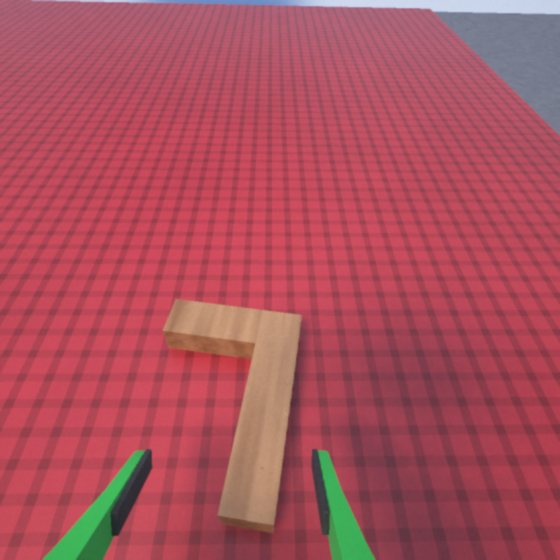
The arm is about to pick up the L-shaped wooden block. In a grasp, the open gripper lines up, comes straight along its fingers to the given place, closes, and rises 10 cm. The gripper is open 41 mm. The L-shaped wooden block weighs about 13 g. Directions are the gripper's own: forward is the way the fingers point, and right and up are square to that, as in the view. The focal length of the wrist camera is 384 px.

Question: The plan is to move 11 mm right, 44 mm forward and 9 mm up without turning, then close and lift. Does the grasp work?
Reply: Yes.

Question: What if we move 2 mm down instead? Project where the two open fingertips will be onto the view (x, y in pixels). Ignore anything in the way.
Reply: [152, 466] and [311, 466]

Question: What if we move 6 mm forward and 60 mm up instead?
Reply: [152, 220] and [314, 222]

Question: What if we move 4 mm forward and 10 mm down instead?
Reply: [157, 483] and [308, 483]

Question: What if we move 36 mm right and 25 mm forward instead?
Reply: [287, 413] and [413, 413]

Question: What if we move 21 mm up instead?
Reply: [149, 379] and [313, 379]
